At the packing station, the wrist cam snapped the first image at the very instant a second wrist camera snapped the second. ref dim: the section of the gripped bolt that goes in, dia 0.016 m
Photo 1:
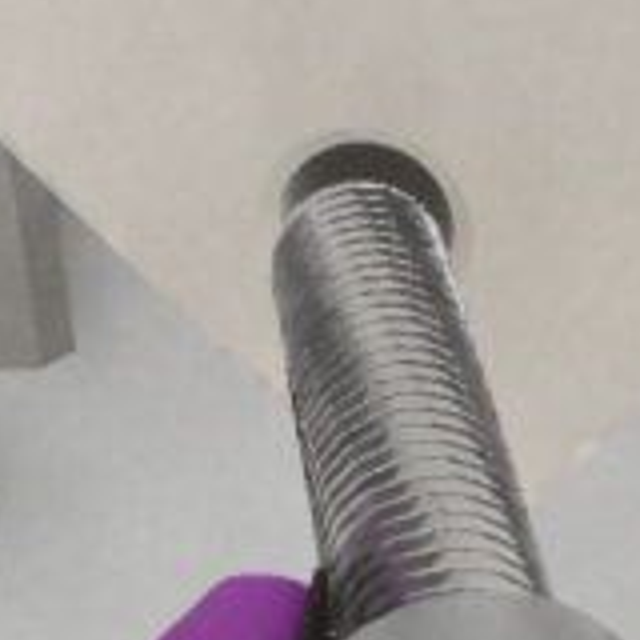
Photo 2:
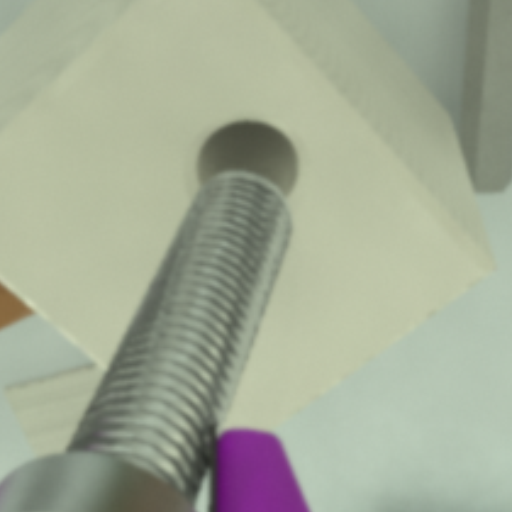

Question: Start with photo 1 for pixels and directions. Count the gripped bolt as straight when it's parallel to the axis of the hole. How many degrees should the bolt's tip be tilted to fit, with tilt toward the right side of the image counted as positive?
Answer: 12°
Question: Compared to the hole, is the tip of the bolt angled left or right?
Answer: Left.
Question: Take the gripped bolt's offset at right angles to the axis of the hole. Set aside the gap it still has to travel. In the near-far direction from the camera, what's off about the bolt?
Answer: It's too near the camera.
